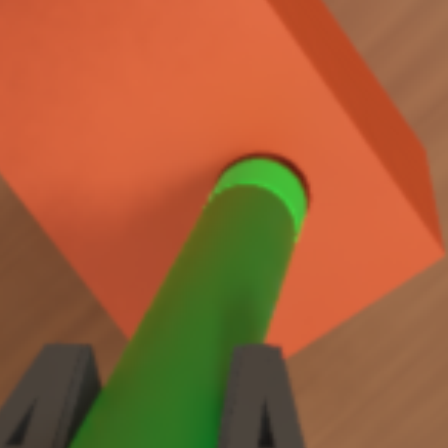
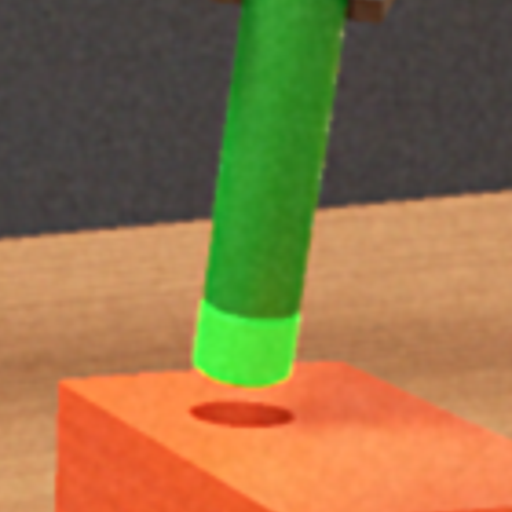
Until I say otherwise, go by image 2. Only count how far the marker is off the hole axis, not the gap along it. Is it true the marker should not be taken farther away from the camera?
No
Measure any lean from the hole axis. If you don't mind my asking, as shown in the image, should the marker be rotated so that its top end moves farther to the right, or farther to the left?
Its top end should move 5° farther to the left.
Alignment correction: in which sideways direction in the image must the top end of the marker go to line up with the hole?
Left
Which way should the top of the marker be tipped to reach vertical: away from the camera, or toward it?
away
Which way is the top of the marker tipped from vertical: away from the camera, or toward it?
toward
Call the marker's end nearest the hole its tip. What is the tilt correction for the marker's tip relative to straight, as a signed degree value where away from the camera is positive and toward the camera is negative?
-9°
